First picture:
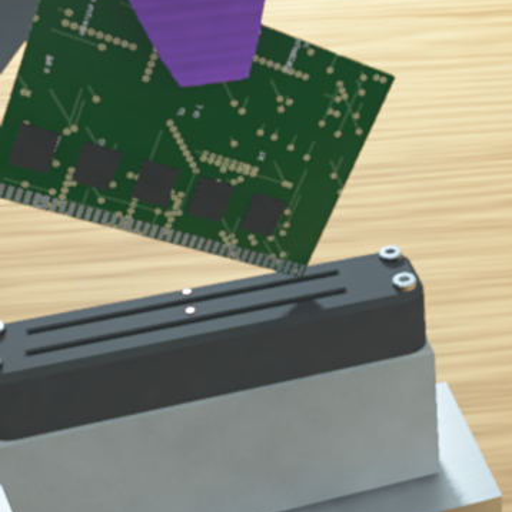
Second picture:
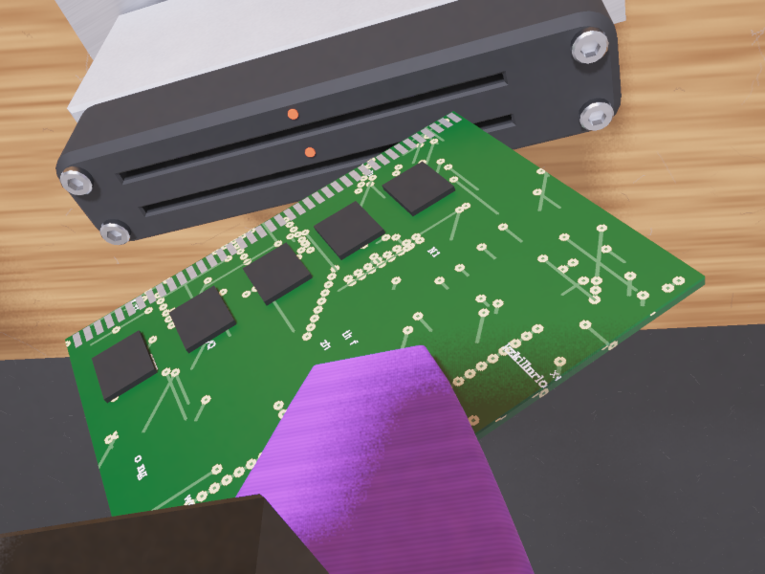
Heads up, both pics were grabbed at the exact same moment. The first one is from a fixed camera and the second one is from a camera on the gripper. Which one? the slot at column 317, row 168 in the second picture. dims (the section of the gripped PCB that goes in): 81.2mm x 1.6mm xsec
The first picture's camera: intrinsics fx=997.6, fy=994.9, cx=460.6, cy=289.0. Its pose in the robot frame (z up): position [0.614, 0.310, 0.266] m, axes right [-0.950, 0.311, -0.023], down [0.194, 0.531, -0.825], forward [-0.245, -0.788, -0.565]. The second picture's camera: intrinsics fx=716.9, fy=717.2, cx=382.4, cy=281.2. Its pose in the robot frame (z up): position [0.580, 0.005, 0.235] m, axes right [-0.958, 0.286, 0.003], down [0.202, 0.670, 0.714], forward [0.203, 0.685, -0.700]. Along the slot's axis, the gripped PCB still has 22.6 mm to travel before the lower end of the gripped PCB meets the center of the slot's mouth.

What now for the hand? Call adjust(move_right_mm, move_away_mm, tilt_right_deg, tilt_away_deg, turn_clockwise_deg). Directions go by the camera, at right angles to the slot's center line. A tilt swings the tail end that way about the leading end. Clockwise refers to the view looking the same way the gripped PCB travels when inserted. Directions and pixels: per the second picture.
adjust(7.6, 3.5, -26, 15, 0)
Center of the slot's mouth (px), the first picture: [192, 320]
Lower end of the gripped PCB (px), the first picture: [153, 237]
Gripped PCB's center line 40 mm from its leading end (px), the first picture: [208, 97]
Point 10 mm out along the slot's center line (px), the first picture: [185, 288]
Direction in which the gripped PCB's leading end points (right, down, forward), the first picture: [-0.44, 0.82, 0.37]
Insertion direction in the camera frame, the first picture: [0.02, 0.82, 0.56]
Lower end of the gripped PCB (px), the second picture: [270, 221]
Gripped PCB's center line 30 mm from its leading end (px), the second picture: [341, 313]
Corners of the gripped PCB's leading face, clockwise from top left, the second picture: [74, 332], [444, 115], [446, 122], [79, 338]
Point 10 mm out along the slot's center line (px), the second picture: [314, 198]
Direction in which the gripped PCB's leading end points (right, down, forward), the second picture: [-0.47, -0.52, 0.71]
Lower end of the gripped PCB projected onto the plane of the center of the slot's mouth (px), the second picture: [282, 149]
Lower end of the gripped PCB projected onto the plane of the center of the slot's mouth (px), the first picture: [169, 310]
